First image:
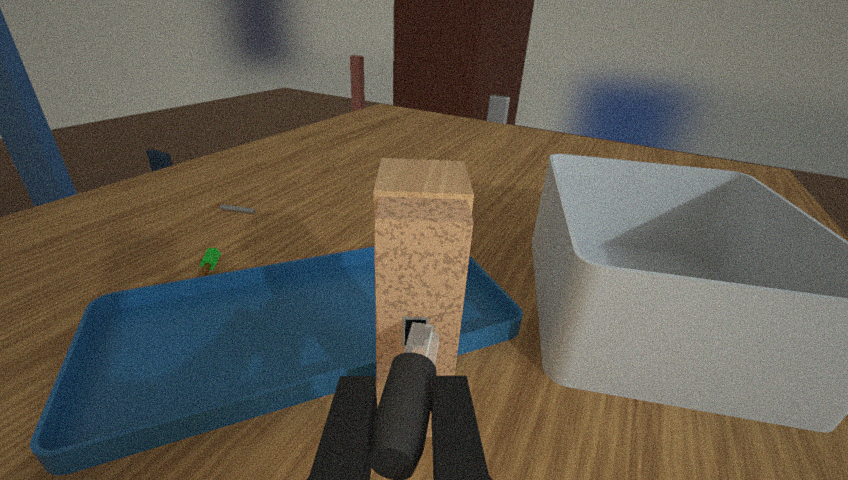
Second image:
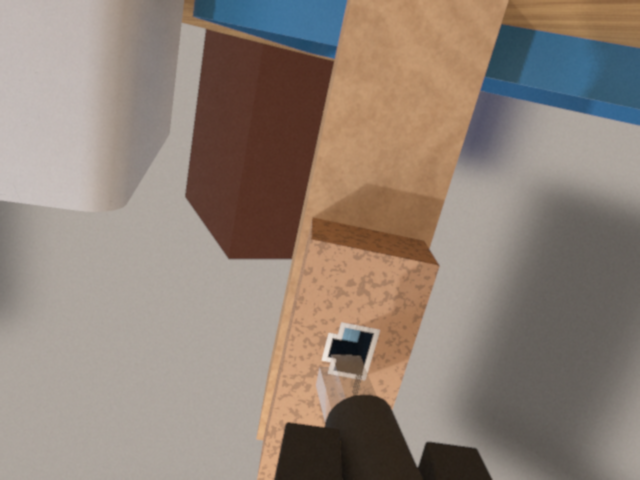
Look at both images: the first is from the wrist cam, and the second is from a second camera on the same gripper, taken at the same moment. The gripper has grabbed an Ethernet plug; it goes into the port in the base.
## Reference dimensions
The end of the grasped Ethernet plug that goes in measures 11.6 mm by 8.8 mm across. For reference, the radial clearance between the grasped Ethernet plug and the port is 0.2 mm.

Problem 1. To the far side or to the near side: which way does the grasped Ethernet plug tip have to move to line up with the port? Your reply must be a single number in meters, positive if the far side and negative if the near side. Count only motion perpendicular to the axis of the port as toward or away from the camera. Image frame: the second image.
-0.0025
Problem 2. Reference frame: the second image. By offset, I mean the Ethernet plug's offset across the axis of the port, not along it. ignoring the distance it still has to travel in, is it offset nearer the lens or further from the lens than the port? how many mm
further from the lens, 2.5 mm
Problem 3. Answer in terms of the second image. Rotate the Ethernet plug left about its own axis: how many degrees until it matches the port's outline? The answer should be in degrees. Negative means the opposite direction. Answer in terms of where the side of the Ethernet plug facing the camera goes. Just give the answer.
-2.7
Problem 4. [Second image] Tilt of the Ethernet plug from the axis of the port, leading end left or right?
Left
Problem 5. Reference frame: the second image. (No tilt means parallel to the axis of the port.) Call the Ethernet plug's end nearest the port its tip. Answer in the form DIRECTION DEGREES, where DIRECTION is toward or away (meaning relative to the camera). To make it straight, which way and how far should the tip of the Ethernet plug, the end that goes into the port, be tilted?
away 3.5
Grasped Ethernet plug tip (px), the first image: (422, 336)
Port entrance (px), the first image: (415, 332)
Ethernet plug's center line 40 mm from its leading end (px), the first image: (395, 447)
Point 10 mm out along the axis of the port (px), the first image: (414, 354)
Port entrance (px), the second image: (353, 352)
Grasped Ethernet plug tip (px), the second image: (341, 376)
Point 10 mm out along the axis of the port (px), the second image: (356, 378)
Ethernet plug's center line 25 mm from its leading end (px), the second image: (370, 465)
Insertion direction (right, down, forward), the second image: [0.00, -0.34, 0.94]
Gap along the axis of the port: 0.0054 m
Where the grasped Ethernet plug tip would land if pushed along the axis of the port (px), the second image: (340, 362)
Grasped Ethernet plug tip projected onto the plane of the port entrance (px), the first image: (422, 325)
